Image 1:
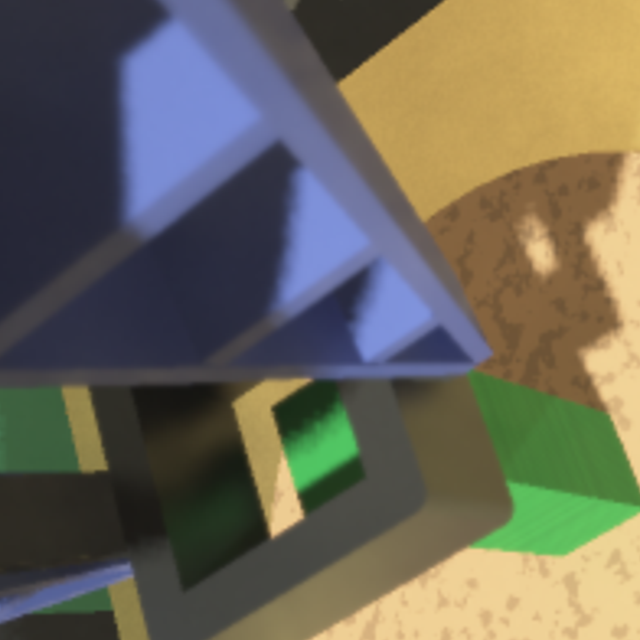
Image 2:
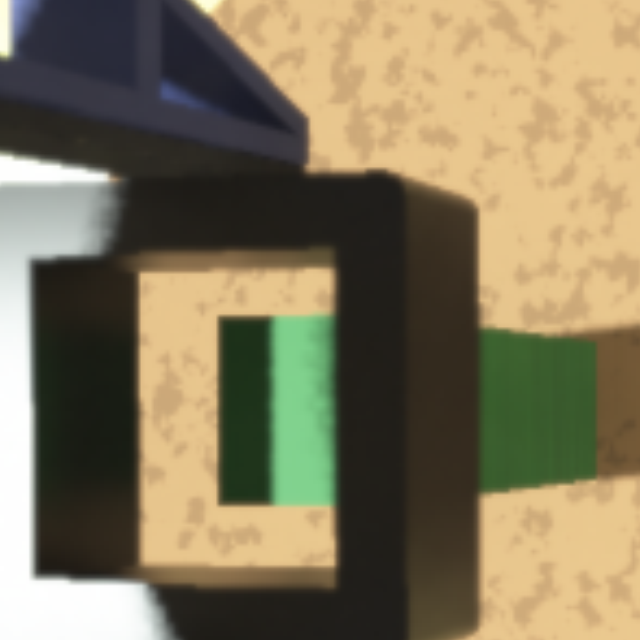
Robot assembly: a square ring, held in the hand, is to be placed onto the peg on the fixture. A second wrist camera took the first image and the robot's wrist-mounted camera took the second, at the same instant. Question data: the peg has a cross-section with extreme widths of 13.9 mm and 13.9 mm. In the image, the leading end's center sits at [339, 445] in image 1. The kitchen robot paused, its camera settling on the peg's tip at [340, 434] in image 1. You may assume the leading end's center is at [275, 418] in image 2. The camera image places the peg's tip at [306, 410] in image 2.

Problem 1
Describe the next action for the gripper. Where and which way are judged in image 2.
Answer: It's lined up and straight, so push it straight on.
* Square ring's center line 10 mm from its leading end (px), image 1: [258, 429]
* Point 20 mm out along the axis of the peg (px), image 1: [166, 398]
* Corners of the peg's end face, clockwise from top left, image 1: [270, 407], [372, 337], [415, 464], [307, 531]
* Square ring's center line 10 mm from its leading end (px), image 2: [197, 418]
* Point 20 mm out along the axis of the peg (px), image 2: [141, 409]
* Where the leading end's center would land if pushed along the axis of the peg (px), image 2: [284, 418]
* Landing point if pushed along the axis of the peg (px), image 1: [349, 447]
